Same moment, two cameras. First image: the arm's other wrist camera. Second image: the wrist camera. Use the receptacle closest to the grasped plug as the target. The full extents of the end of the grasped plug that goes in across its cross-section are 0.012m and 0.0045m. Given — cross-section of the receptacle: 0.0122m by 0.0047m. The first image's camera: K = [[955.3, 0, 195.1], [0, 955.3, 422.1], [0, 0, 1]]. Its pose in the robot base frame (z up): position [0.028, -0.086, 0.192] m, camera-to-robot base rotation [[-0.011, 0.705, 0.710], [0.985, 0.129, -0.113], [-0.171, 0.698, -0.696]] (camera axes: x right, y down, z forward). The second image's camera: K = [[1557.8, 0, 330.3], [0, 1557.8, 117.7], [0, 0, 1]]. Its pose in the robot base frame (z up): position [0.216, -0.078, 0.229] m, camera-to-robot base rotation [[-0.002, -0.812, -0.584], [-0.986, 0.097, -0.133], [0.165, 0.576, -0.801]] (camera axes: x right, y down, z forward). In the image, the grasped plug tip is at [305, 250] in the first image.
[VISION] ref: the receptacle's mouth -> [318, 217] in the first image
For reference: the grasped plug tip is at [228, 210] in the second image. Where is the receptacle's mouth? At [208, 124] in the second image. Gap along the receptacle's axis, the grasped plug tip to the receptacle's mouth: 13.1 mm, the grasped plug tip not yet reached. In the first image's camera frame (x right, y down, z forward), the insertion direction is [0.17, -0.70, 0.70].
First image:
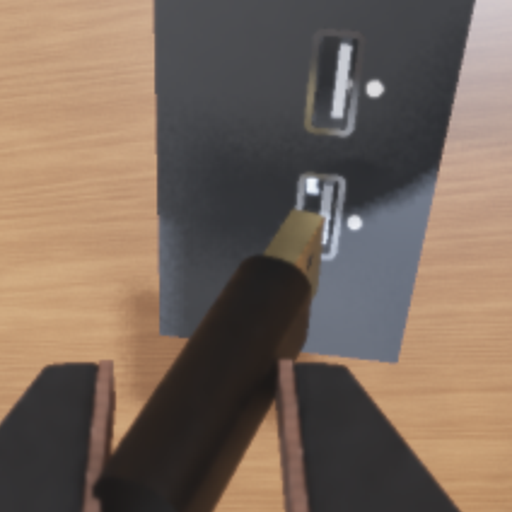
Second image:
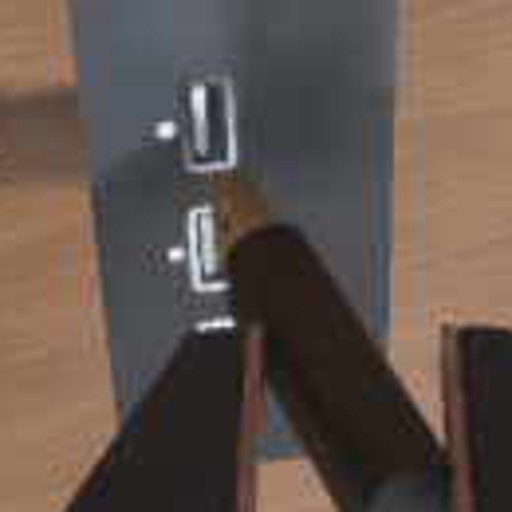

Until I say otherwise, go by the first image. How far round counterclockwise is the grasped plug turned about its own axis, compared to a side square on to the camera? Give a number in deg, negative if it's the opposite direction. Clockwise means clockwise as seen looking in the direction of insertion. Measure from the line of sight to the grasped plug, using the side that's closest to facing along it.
+21
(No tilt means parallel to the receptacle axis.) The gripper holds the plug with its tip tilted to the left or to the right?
The tip is tilted to the right.
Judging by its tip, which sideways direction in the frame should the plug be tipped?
Left
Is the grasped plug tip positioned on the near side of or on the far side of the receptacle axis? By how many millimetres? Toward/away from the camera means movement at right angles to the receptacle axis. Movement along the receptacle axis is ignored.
3.2 mm to the near side
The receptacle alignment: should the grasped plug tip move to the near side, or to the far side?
far side
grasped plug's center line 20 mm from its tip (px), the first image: [250, 342]
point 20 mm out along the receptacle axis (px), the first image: [305, 303]
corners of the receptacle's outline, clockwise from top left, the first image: [305, 177], [339, 181], [329, 255], [297, 251]
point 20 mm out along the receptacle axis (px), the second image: [226, 227]
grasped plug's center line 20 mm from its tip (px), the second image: [292, 317]
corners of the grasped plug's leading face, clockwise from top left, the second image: [207, 174], [243, 165], [248, 244], [213, 254]
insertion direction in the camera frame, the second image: [-0.16, -0.58, 0.80]
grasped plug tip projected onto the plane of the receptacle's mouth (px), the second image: [216, 144]
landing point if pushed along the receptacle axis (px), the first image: [314, 197]
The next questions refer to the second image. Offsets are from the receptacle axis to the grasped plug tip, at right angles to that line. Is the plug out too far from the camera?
Yes
